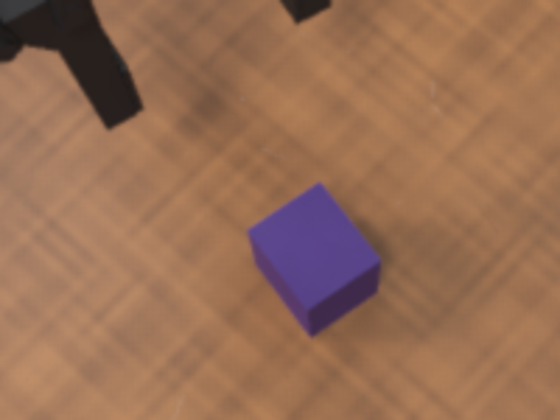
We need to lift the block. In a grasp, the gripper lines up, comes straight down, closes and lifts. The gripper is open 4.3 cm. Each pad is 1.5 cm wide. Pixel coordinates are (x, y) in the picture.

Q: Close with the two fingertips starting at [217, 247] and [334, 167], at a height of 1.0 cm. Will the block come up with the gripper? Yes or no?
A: No
